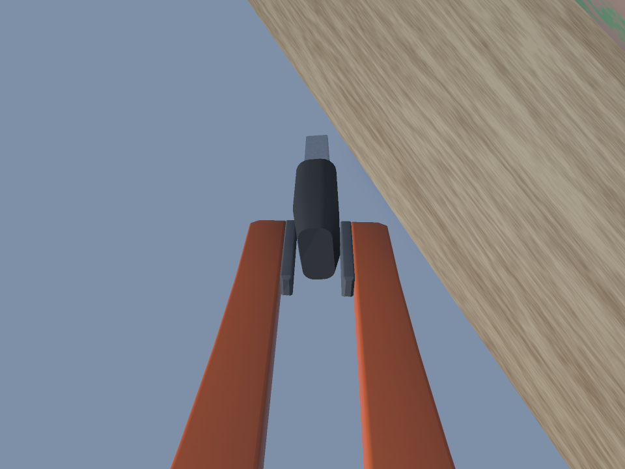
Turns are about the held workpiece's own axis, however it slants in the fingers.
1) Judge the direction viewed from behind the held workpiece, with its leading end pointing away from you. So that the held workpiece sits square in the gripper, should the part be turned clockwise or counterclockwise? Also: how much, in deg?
clockwise, 6°
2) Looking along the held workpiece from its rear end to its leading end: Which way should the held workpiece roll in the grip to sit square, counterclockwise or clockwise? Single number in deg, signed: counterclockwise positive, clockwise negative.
-6
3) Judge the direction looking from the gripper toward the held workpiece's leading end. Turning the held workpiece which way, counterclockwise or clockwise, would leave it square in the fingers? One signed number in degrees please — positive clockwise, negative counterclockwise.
+6
